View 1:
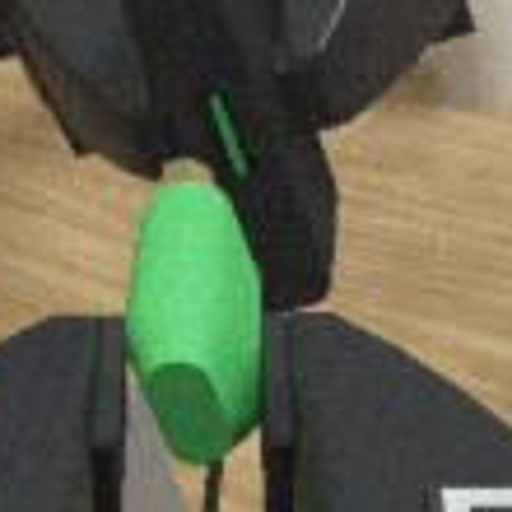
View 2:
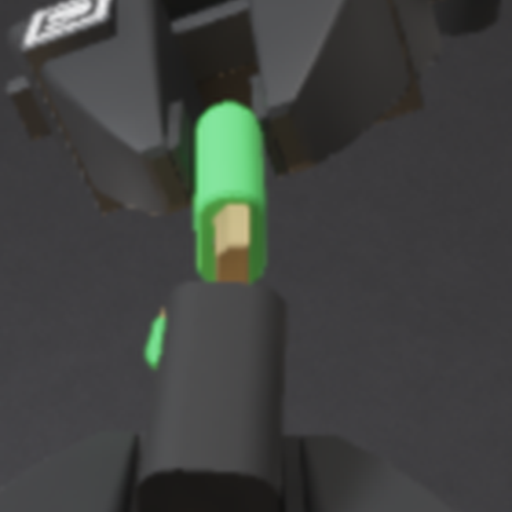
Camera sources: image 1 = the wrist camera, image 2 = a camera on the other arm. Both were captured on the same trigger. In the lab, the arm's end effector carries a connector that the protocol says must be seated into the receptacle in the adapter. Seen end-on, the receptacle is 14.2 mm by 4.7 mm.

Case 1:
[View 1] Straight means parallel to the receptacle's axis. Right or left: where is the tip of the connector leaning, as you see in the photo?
left
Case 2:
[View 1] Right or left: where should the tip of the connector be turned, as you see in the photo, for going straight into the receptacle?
right
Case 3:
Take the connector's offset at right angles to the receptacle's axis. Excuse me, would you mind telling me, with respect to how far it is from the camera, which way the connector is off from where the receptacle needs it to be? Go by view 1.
Too near the camera
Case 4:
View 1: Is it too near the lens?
Yes
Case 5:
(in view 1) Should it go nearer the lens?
No
